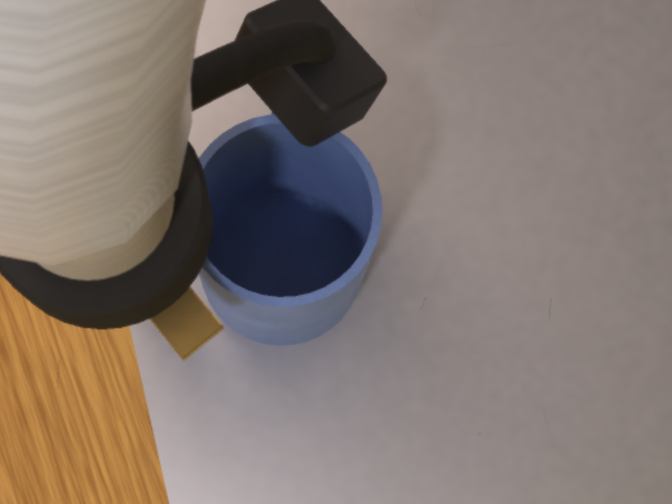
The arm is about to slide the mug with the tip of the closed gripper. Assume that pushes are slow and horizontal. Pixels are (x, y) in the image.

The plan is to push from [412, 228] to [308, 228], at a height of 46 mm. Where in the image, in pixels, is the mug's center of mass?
[282, 227]

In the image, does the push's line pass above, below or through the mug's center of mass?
Through it

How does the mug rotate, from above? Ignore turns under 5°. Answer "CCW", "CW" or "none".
none
